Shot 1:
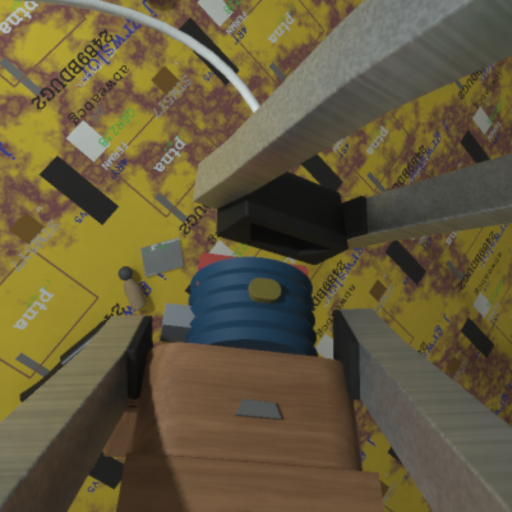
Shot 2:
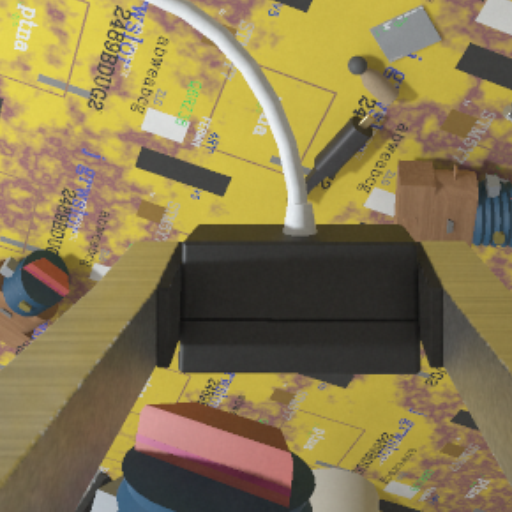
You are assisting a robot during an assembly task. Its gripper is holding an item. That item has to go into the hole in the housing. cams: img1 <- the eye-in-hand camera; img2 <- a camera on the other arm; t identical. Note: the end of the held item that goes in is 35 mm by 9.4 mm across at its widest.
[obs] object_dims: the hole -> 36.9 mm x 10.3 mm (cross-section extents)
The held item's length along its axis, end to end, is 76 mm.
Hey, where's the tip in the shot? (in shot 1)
[251, 266]
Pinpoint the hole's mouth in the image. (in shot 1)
[284, 242]
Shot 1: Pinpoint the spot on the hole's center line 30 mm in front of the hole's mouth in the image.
[290, 330]
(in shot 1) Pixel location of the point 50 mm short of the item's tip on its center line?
[248, 445]
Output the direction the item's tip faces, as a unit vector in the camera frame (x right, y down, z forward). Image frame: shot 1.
[0.03, -0.69, 0.73]
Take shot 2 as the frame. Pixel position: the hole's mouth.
[299, 355]
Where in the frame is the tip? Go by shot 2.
[225, 420]
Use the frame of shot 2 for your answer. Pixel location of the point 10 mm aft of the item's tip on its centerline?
[218, 478]
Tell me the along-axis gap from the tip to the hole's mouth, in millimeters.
12.3 mm
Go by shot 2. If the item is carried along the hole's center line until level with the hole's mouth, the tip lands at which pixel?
[227, 355]
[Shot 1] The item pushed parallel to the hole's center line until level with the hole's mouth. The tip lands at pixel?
[251, 231]
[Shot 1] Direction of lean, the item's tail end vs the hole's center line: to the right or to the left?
left
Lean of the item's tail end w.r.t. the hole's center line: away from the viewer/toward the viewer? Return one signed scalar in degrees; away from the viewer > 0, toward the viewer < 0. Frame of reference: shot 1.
-8.6
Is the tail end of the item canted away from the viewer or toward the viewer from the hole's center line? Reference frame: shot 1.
toward
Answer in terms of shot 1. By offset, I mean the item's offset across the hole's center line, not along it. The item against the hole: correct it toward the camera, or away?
away
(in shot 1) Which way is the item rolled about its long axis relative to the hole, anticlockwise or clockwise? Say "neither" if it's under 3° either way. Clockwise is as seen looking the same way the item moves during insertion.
anticlockwise
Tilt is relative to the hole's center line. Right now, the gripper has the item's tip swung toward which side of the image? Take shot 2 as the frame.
Right
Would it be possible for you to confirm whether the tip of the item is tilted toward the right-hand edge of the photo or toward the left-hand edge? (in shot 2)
It is tilted toward the right-hand edge.
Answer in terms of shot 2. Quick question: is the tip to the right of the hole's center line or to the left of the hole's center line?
left
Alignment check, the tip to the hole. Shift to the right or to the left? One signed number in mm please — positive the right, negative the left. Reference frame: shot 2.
+14.8
